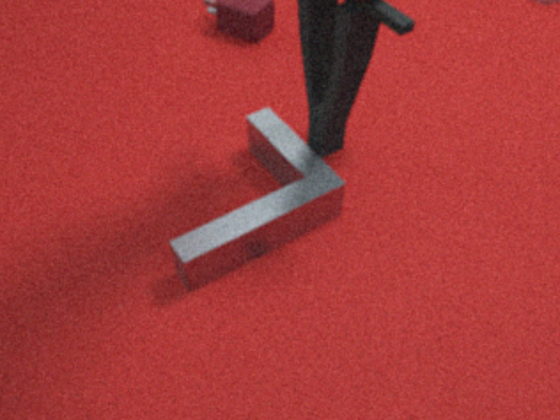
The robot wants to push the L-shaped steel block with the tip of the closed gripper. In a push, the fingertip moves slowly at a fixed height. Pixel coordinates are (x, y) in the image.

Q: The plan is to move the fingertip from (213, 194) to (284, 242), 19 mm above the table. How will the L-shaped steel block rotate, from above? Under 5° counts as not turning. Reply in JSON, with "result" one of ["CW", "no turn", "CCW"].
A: {"result": "CCW"}
